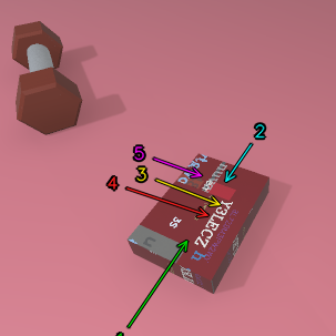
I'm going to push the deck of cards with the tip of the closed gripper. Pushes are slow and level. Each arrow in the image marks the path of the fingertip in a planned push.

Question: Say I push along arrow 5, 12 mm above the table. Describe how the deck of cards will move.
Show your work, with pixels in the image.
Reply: The push goes from (154, 158) to (200, 175).
In the image, it goes mostly right.
The center of mass is at (205, 213).
The push's line passes above the center of mass.
Pushing right, above the center of mass, turns it clockwise.
Answer: It slides, and turns clockwise by about 15° (seen from above).
